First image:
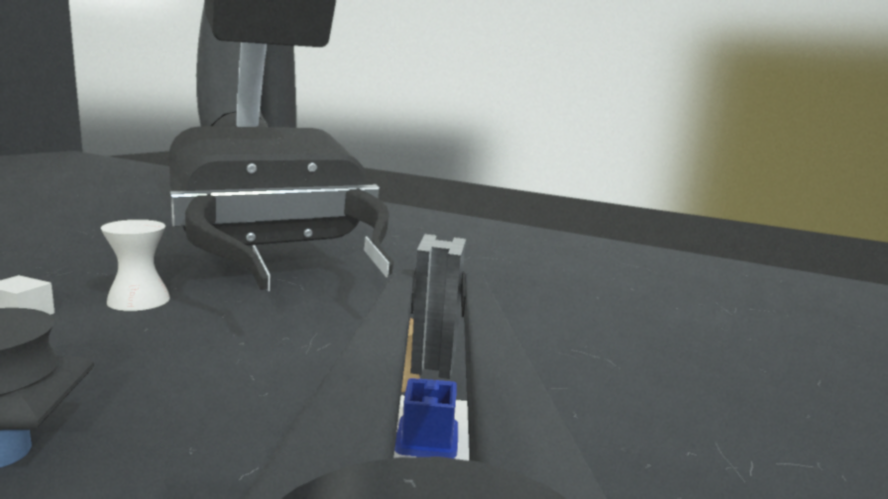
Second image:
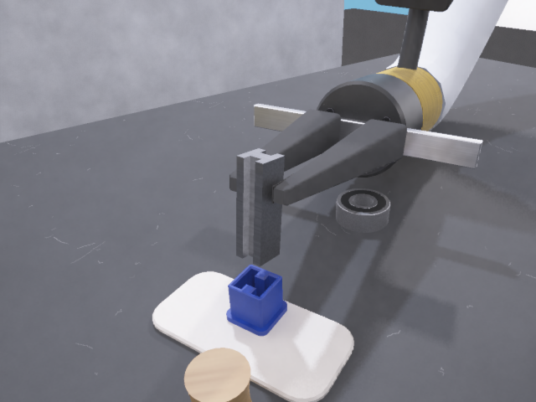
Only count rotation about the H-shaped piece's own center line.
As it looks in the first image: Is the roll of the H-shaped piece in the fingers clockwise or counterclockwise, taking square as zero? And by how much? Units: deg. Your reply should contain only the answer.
8.0° clockwise
